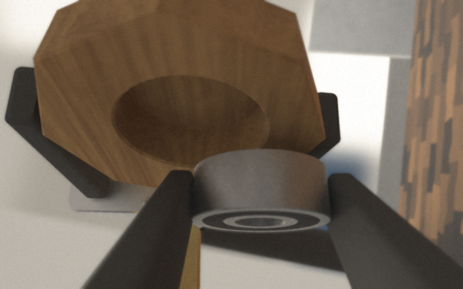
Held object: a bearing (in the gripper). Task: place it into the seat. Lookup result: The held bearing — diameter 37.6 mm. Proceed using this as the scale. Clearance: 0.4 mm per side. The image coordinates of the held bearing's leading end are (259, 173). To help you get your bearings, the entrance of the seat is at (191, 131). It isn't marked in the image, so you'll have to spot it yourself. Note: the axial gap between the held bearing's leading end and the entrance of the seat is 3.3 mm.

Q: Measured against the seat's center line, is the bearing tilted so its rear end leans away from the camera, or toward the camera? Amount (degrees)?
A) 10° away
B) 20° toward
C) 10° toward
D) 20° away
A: A

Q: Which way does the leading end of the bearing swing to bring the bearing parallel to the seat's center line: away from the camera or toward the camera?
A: Away

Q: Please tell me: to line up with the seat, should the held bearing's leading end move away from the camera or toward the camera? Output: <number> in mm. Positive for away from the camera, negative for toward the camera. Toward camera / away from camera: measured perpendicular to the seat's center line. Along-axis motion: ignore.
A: -15.7

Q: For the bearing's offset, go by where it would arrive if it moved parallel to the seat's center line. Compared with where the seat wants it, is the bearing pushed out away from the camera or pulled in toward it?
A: Pushed out

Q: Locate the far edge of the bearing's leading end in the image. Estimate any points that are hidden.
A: (253, 190)

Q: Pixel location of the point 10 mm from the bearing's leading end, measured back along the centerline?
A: (259, 207)

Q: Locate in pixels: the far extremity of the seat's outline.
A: (196, 167)

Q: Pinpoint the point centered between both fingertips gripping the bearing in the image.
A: (259, 194)

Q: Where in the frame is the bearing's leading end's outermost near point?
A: (267, 149)

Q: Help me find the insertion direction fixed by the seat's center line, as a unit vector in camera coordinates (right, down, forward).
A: [0.02, -0.84, 0.54]

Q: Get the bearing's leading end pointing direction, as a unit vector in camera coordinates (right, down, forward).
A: [0.01, -0.92, 0.39]

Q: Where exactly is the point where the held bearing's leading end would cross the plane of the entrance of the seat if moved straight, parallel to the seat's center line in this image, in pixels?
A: (258, 163)

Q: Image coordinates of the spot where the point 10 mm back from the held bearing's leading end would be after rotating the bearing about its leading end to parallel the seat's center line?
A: (260, 205)
